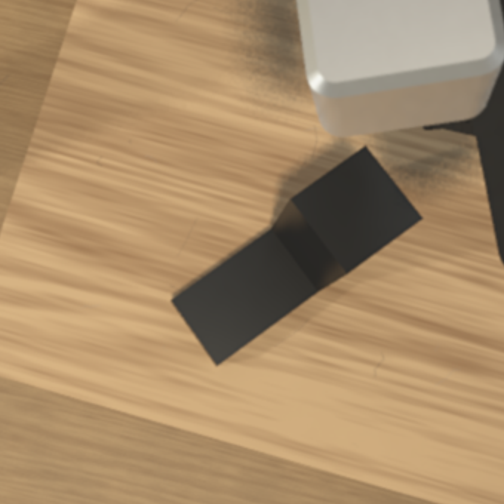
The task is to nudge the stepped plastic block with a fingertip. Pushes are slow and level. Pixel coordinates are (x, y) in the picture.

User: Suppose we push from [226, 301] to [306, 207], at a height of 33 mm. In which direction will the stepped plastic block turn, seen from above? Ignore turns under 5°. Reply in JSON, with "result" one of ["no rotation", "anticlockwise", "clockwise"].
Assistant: {"result": "clockwise"}
